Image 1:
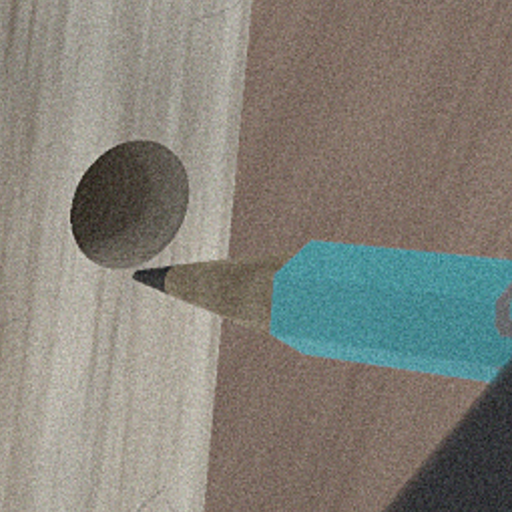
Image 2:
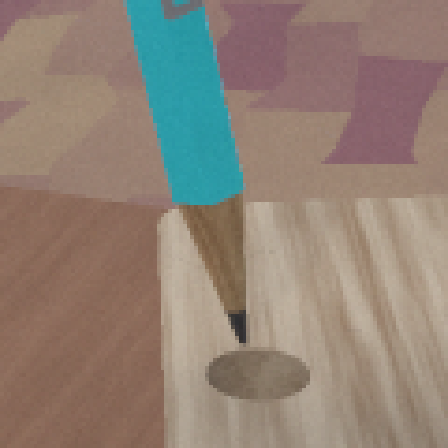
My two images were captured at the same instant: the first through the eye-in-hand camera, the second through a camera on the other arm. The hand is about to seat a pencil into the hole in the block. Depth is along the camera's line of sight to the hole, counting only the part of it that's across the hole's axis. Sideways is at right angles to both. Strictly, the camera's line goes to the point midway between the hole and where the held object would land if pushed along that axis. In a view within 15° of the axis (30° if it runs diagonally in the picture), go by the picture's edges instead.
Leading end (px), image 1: (137, 275)
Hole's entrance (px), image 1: (132, 203)
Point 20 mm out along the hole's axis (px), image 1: (241, 224)
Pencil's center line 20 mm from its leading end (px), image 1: (274, 292)
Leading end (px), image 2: (244, 343)
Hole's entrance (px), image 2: (257, 374)
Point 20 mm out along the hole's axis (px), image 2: (252, 239)
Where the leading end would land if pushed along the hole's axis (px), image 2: (244, 345)
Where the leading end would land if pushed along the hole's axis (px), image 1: (135, 275)

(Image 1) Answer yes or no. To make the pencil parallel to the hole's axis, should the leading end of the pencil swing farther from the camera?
Yes

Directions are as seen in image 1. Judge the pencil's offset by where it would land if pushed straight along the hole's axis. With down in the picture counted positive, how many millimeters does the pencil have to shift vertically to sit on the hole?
-7 mm

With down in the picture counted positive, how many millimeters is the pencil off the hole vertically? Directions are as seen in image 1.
7 mm

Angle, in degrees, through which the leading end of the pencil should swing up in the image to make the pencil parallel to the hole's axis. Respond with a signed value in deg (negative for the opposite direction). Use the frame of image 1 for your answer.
4.0

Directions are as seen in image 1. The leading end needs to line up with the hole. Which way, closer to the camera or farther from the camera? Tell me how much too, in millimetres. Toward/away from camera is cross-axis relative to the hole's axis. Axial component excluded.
3 mm closer

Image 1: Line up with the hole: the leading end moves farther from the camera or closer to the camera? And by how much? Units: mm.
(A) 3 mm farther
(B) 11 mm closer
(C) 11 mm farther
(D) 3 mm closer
D

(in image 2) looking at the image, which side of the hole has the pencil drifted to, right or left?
left

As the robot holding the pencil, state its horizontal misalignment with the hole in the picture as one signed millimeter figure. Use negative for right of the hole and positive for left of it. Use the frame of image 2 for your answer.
+2 mm
